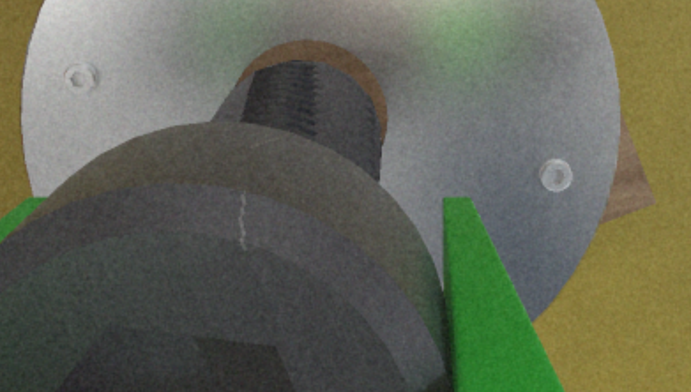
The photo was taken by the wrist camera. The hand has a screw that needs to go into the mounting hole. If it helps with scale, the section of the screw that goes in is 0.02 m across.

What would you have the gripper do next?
It's lined up and straight, so slide it straight in.
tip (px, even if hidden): (300, 139)
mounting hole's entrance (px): (307, 118)
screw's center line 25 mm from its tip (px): (274, 208)
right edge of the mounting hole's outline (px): (387, 118)
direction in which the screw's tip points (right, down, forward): [-0.01, -0.12, 0.99]

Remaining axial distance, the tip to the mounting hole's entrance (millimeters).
Can't tell exactly from nearly end-on: roughly 0 to 14 mm. A look from the side would help.
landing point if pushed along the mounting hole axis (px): (308, 119)
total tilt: 0 degrees
